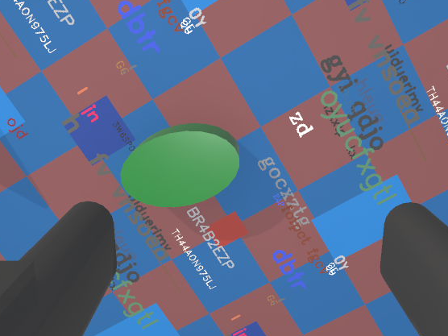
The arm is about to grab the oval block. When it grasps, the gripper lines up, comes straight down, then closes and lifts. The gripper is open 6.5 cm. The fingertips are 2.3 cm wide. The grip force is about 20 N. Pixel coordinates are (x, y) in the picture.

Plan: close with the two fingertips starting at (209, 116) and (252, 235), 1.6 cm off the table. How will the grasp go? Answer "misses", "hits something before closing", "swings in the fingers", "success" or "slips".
slips
